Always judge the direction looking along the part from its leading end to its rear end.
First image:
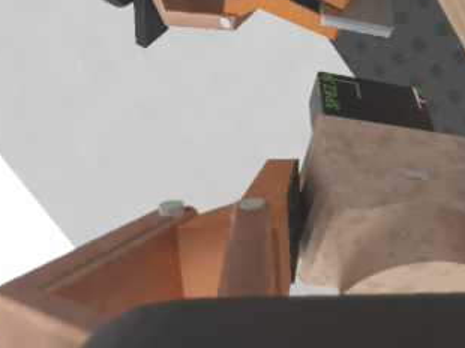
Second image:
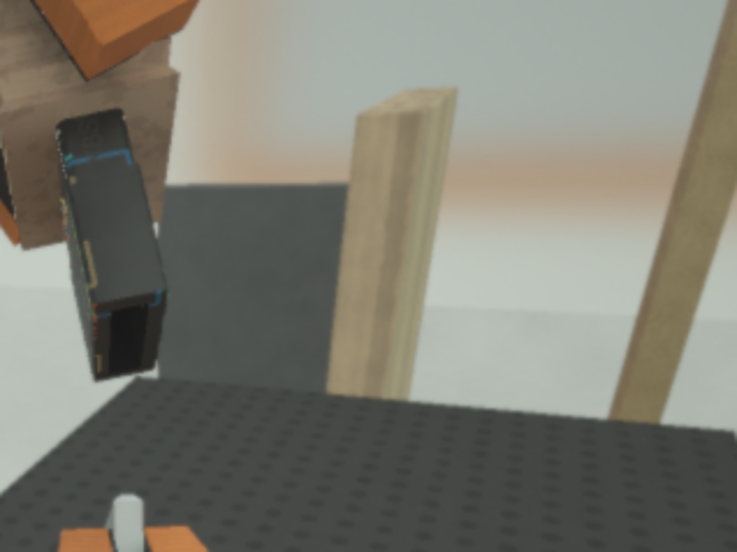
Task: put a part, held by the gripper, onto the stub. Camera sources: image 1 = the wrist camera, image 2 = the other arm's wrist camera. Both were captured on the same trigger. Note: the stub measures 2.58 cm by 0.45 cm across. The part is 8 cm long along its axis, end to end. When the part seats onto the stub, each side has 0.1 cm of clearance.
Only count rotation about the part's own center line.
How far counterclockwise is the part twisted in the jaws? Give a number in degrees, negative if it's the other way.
17
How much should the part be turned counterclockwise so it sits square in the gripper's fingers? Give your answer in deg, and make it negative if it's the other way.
-17
